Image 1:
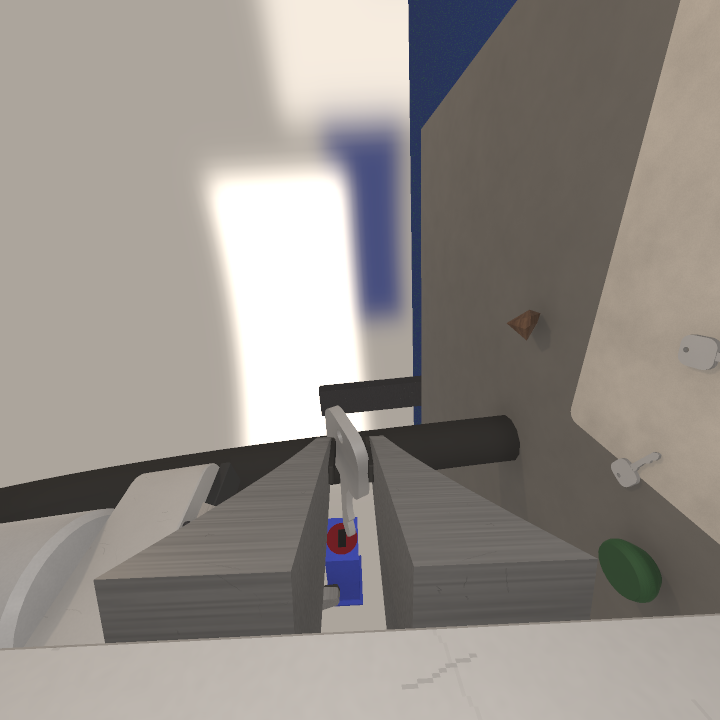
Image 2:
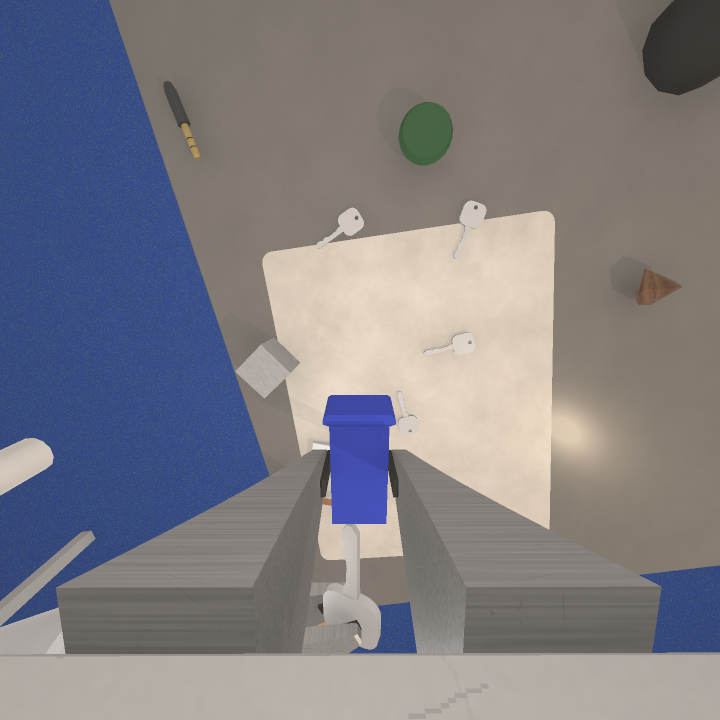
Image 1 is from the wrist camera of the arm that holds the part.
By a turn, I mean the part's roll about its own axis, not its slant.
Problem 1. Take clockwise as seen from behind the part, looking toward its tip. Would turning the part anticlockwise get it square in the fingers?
No
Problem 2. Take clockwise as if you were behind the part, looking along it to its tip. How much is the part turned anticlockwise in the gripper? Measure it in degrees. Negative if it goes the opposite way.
25
